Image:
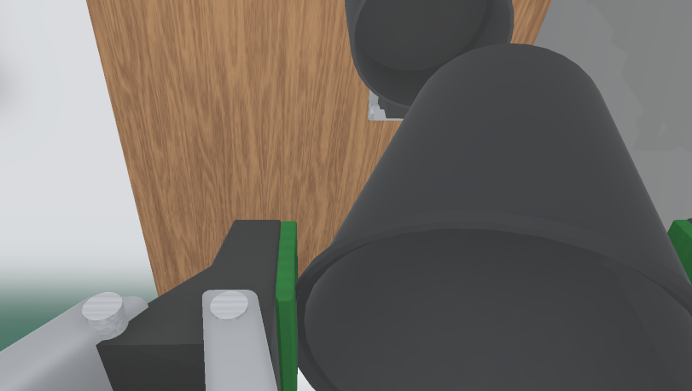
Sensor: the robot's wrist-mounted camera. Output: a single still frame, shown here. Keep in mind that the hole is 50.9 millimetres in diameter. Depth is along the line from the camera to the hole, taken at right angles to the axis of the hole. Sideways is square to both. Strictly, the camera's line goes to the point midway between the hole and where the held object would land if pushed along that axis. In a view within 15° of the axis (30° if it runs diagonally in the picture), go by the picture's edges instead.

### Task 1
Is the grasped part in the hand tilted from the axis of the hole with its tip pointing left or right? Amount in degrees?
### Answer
15° right
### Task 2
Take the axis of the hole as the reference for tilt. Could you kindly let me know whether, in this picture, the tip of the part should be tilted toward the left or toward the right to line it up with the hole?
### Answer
The tip should be tilted toward the left.
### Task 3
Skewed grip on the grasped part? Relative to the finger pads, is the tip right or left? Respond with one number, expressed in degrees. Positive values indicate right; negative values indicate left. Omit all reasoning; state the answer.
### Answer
18
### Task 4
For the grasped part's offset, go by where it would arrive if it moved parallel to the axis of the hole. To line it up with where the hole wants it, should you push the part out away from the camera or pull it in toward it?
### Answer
Pull in
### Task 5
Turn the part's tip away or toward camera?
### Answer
toward
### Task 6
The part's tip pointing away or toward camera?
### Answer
away
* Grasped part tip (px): (501, 133)
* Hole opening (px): (431, 38)
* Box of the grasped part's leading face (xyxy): [410, 43, 606, 204]
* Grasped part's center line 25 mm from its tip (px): (497, 194)
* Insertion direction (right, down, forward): [-0.03, -0.66, 0.75]
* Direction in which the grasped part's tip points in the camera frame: [0.29, -0.62, 0.73]
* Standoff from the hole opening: 55 mm
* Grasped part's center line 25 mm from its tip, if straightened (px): (535, 198)
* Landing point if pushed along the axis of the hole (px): (454, 41)
